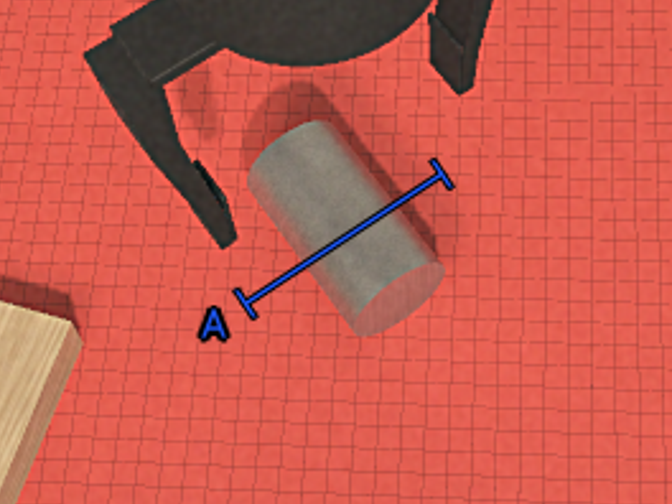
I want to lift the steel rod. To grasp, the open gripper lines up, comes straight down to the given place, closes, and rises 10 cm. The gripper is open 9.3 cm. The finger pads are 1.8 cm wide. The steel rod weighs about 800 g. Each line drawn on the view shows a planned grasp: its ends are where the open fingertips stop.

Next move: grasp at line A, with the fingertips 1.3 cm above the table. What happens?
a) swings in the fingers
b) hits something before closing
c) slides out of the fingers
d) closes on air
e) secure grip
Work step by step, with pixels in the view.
Open fingertips: (245, 303) and (441, 174)
Way in: clear.
The fingers overlap it by 2.9 cm from their tips.
Width at the pads: 4.1 cm
Once gripped, the pads press on it head-on.
Weight: about 800 g
Center of mass: (344, 227), 0.1 cm horizontally from the middle of where it's gripped
The pads can hold that.
Answer: e
